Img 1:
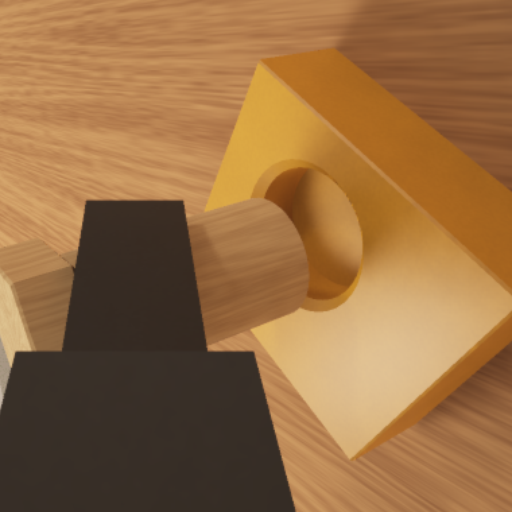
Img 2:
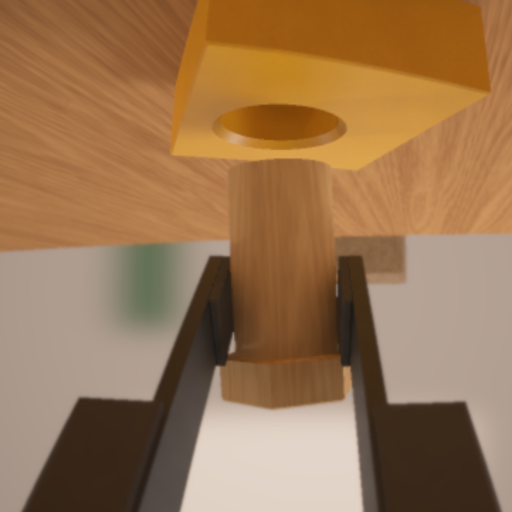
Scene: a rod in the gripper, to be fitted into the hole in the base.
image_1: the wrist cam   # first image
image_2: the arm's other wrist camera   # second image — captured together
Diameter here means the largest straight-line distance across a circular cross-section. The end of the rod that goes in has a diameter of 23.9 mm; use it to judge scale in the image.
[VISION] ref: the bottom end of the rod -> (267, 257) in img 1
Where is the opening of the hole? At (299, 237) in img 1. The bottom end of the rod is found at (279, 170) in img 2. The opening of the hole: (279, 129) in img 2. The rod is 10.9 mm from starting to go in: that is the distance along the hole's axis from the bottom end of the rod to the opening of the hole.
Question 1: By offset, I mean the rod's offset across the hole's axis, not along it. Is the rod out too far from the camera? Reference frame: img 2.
No
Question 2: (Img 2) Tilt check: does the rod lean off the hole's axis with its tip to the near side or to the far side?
near side
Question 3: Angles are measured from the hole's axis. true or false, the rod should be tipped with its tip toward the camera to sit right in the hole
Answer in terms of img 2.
false
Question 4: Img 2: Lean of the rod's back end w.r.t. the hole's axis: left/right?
right
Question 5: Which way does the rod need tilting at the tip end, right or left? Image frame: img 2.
Right
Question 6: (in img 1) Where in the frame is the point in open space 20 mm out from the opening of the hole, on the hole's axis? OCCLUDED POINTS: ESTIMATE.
(223, 263)
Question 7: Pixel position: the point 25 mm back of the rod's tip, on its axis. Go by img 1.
(156, 294)
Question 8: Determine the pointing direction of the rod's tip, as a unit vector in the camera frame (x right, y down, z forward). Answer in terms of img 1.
[0.89, -0.29, 0.36]
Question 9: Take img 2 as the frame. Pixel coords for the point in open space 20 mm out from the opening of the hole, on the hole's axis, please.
(278, 210)
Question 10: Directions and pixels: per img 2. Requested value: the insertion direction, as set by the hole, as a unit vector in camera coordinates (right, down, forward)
[0.00, -1.00, 0.05]
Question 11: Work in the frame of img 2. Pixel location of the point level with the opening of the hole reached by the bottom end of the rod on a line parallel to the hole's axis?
(279, 126)
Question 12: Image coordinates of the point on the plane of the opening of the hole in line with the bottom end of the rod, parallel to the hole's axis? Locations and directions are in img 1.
(307, 243)
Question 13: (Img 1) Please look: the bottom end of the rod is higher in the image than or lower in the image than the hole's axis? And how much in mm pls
1.7 mm lower
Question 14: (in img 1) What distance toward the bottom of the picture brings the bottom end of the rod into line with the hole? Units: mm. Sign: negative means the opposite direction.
-1.7
